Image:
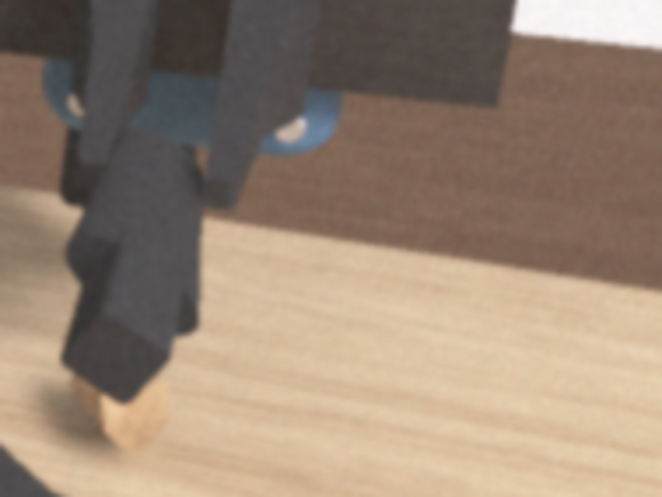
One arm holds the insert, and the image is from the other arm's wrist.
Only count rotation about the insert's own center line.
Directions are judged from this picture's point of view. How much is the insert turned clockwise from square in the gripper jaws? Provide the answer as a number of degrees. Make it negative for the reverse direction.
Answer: 30
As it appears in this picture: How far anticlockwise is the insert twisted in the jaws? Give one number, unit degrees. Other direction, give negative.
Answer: -30
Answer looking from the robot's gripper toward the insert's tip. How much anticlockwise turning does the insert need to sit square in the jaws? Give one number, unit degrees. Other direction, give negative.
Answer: -30
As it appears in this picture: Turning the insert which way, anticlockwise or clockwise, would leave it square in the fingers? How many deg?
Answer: Anticlockwise, 30°
